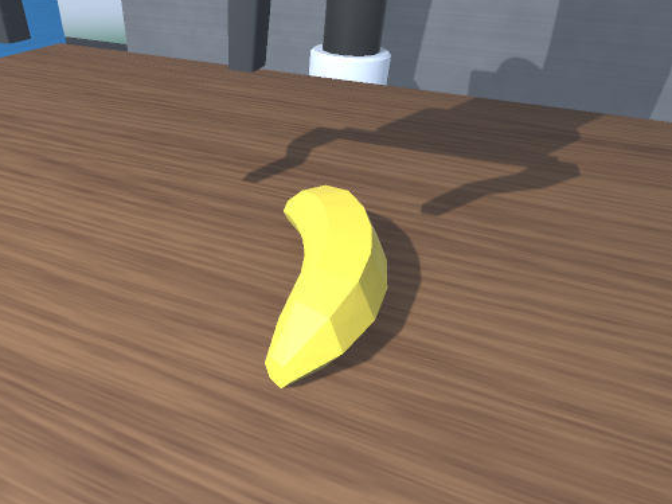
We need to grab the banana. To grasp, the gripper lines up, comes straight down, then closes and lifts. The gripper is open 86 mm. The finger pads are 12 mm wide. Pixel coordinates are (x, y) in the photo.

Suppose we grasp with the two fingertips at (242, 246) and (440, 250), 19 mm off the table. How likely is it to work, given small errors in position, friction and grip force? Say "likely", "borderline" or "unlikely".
borderline
